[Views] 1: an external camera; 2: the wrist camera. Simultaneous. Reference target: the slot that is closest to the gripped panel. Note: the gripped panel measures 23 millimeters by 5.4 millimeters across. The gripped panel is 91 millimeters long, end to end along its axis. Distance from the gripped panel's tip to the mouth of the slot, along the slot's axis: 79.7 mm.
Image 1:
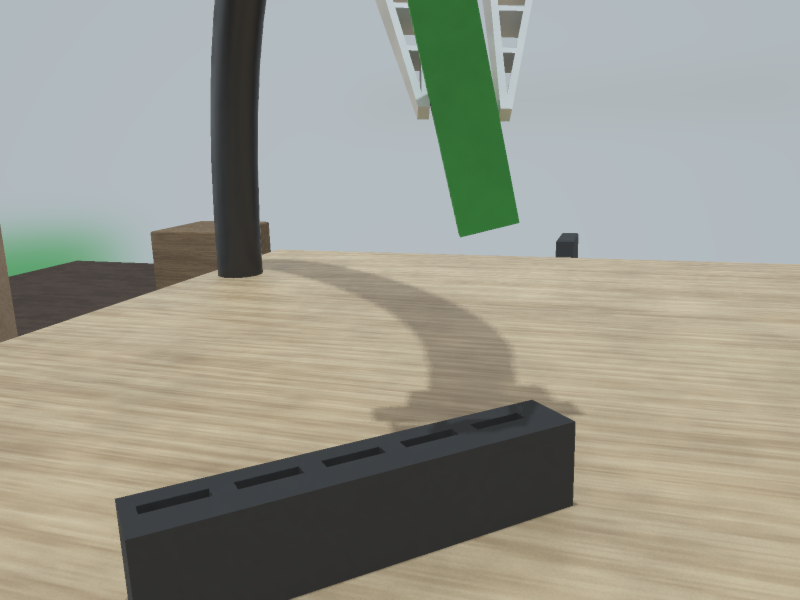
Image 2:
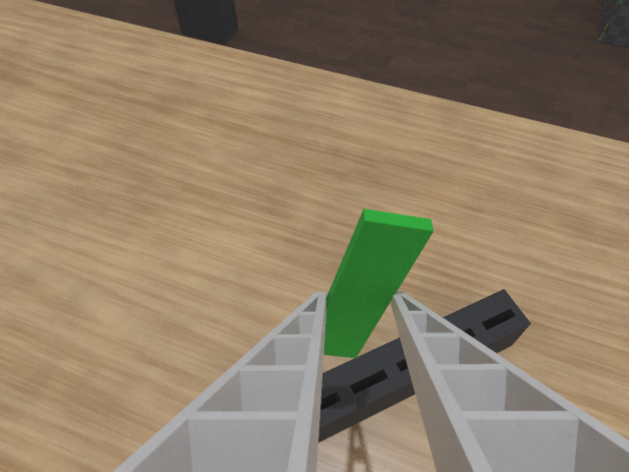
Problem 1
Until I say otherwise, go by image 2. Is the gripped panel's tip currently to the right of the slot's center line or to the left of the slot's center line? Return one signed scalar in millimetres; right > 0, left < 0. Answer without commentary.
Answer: 4
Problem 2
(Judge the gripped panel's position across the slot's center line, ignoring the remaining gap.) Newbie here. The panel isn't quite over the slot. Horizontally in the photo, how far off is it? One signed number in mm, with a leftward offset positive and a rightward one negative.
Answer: -4 mm
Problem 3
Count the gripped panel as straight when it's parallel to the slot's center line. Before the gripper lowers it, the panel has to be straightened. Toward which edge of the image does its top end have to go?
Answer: Left
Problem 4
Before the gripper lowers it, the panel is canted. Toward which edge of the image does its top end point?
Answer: Right
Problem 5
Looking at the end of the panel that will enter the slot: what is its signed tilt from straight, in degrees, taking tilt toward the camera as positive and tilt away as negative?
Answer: 6°
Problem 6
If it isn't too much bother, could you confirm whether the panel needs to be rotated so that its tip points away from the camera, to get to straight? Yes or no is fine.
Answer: Yes
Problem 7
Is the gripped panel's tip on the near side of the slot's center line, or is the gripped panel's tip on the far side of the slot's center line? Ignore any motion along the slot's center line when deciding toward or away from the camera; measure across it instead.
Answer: far side
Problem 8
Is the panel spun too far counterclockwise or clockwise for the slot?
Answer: Clockwise
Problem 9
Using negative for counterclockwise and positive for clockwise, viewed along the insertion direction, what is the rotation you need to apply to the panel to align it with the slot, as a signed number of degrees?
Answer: -26°
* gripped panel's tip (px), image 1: (488, 228)
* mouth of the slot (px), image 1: (497, 420)
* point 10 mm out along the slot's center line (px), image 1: (497, 397)
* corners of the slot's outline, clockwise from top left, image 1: (469, 424), (516, 412), (525, 417), (477, 429)
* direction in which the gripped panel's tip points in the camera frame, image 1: [0.24, 0.92, 0.33]
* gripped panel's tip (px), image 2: (331, 350)
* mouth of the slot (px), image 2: (321, 404)
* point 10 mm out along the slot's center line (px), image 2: (321, 399)
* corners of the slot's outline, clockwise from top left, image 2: (300, 408), (336, 391), (341, 400), (305, 418)
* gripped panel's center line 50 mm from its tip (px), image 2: (362, 290)
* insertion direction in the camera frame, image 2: [-0.01, 0.56, 0.83]
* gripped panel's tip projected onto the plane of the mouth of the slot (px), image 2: (328, 400)
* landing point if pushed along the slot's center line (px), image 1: (488, 423)
